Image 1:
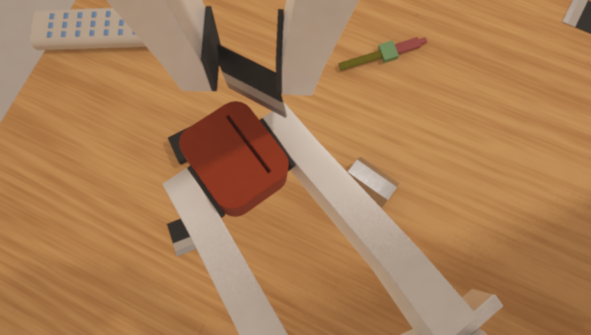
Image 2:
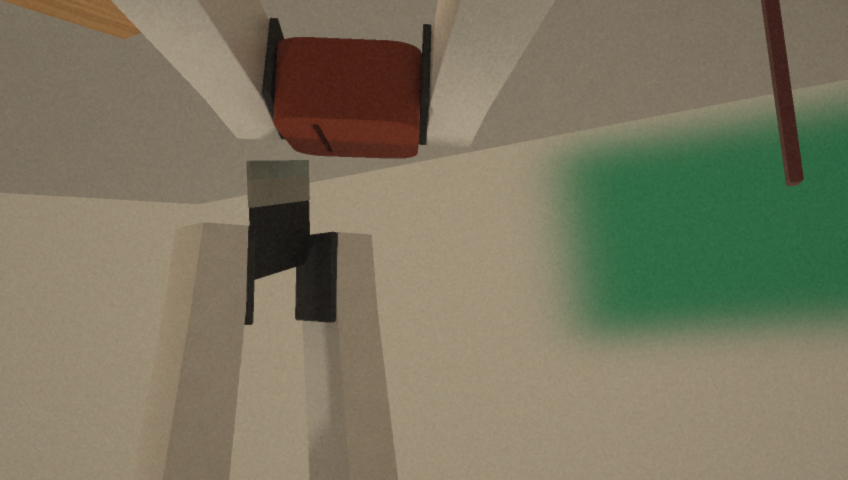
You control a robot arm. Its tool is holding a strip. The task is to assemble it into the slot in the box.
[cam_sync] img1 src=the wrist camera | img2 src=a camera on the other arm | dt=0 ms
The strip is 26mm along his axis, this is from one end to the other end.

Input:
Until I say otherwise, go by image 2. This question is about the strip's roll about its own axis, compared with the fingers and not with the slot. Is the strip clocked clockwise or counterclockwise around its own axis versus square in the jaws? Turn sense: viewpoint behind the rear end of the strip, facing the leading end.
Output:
Clockwise

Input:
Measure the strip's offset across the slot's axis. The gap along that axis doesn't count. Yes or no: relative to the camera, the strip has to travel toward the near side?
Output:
Yes

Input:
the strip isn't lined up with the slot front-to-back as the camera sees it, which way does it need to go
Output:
forward, toward the camera

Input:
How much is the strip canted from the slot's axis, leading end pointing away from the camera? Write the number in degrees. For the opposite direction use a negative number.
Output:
-11

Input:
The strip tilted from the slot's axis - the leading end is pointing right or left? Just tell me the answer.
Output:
Left

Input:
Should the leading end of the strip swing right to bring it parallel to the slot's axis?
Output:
Yes

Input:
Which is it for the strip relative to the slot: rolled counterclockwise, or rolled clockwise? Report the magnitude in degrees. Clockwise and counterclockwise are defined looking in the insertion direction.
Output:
Counterclockwise, 20°

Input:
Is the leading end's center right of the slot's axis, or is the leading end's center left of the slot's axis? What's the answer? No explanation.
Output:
Left

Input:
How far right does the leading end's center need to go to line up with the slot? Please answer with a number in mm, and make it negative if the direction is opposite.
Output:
9.3
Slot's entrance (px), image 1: (248, 143)
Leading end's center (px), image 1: (257, 101)
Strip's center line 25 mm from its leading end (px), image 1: (242, 58)
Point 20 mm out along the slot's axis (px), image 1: (244, 122)
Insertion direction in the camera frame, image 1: [-0.05, 0.28, 0.96]
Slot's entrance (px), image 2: (323, 140)
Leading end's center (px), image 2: (280, 160)
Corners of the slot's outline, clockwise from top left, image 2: (311, 124), (317, 124), (333, 153), (327, 152)
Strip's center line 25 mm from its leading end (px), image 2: (283, 266)
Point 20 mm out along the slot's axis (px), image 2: (318, 231)
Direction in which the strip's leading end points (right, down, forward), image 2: [0.00, -0.99, -0.13]
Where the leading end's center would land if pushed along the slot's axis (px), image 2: (280, 148)
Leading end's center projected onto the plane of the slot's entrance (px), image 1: (257, 104)
